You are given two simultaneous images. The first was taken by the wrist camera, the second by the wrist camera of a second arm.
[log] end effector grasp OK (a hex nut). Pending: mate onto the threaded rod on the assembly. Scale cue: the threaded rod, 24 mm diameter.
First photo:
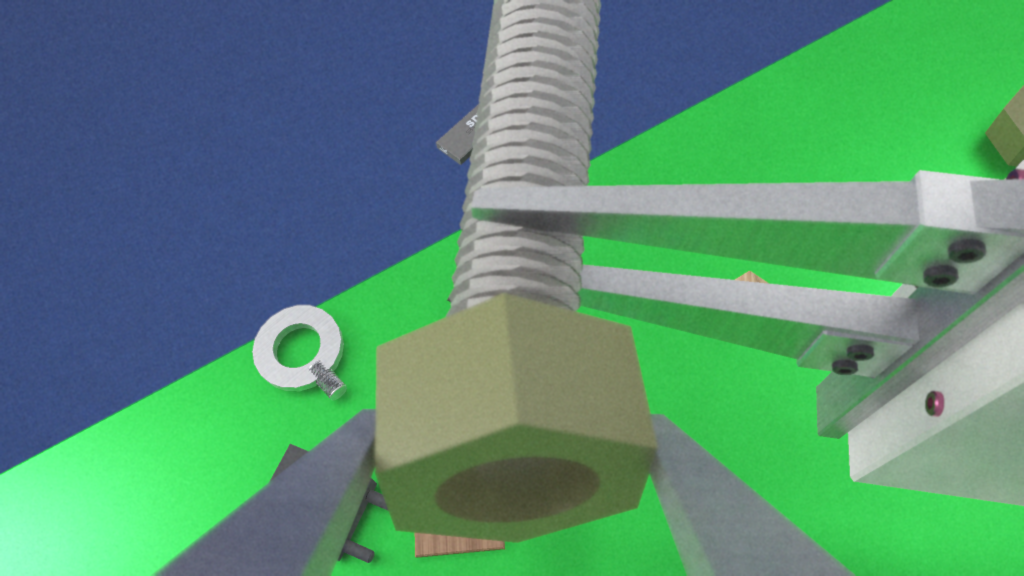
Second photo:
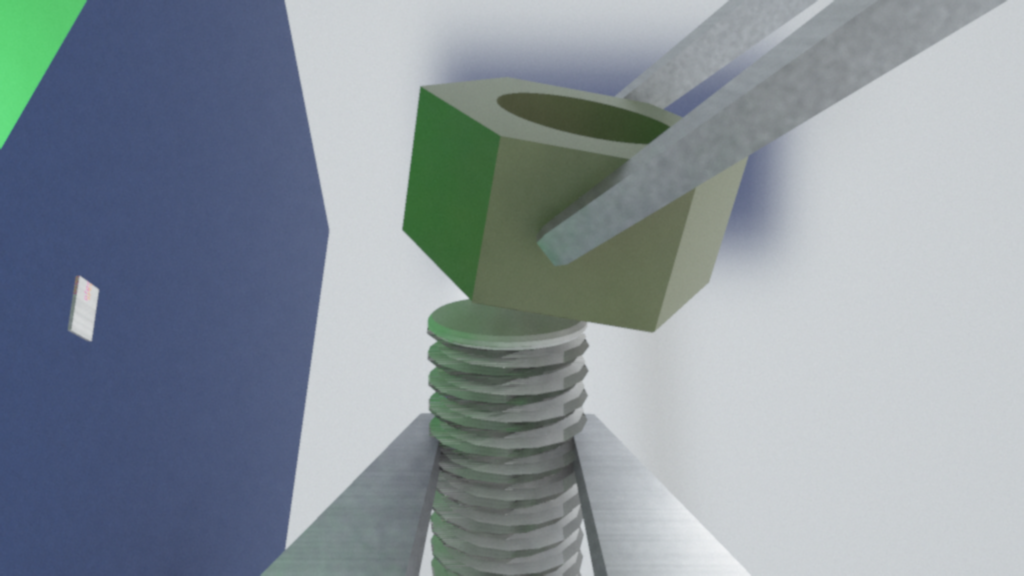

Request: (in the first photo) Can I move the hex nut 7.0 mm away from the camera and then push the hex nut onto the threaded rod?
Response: No. Swing the hex nut's rear end 10° left and 10° away from the camera, pivoting on its leading end. Then make that move, and guide it straight on.
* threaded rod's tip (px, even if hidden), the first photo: (510, 342)
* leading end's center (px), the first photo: (505, 372)
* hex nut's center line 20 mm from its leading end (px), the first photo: (517, 489)
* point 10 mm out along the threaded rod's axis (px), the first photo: (505, 396)
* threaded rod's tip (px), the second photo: (507, 314)
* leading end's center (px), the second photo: (557, 258)
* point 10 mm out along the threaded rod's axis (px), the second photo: (507, 245)
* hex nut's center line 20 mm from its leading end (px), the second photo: (587, 119)
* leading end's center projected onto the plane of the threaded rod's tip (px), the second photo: (555, 314)
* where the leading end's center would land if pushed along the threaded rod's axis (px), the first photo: (510, 326)
